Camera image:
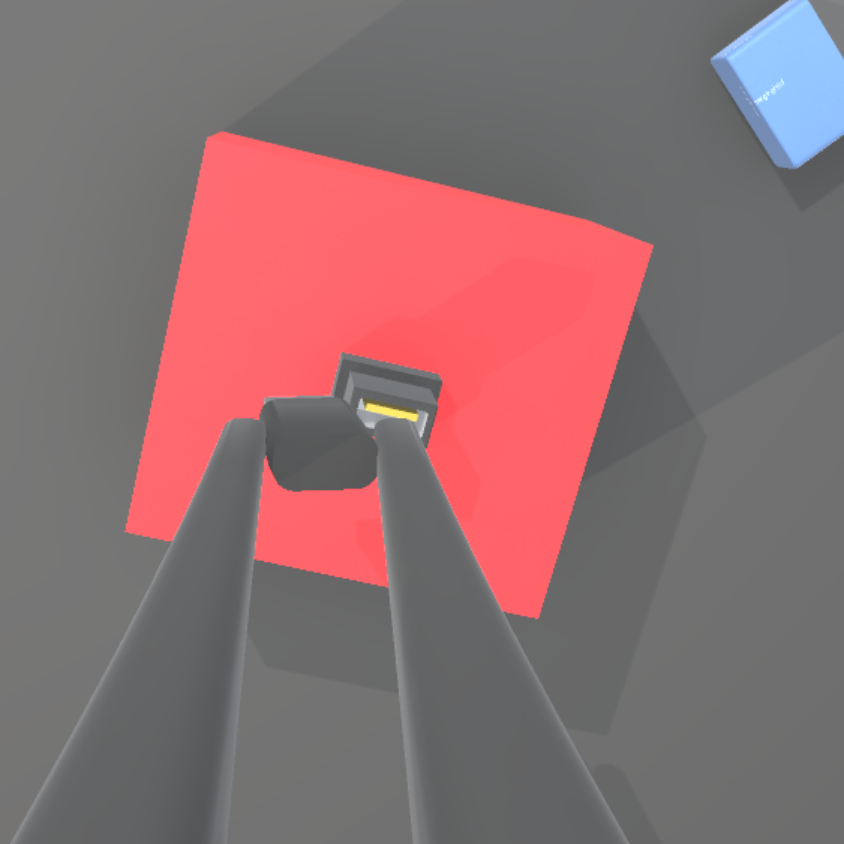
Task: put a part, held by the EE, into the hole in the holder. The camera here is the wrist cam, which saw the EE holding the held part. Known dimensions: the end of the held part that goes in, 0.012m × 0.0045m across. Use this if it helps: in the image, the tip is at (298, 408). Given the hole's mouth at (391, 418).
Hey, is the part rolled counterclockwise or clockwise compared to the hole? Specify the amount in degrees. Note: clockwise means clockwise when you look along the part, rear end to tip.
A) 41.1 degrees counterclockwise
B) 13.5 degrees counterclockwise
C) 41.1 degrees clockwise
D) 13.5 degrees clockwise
B
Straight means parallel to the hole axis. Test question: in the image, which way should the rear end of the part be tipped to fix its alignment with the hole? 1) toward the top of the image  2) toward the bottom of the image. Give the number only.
2
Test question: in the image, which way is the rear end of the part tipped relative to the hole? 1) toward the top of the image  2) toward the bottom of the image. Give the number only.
1
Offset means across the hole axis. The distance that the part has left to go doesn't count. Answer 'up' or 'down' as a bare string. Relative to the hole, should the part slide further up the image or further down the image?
down
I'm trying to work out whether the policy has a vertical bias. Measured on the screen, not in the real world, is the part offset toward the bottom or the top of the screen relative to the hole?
Top
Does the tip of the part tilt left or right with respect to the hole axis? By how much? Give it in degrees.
left, 4.8 degrees
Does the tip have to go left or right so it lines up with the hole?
right
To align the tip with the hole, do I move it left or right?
right
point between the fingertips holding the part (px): (319, 437)
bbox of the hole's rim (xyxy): [353, 397, 428, 439]
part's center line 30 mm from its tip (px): (318, 447)
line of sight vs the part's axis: 12.0 degrees
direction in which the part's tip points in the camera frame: [-0.11, -0.18, 0.98]
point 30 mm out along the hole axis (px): (408, 469)
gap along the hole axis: 10.0 mm
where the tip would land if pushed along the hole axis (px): (298, 394)
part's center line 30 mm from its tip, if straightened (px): (301, 461)
